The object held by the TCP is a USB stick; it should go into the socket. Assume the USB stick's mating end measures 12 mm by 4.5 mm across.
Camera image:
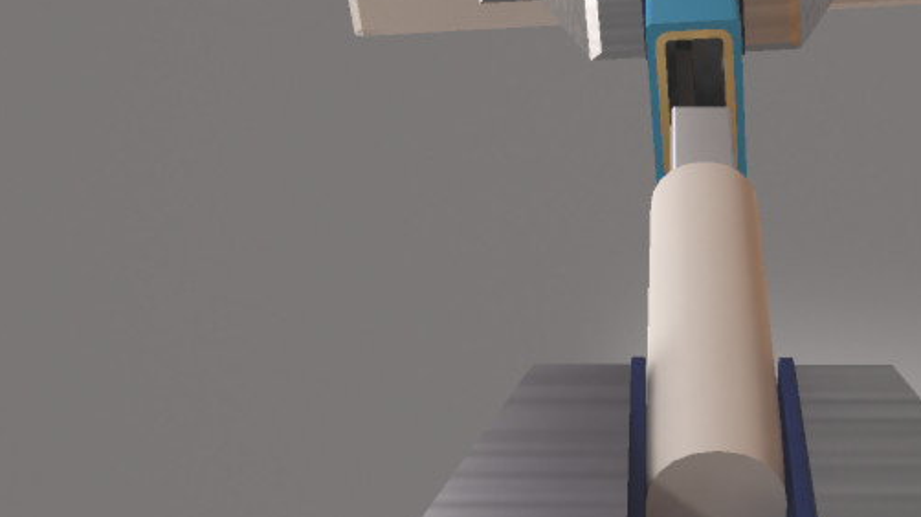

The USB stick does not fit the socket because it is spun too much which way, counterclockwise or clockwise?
clockwise
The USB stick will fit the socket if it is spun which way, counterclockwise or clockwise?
counterclockwise
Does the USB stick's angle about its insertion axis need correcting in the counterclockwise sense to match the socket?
Yes.
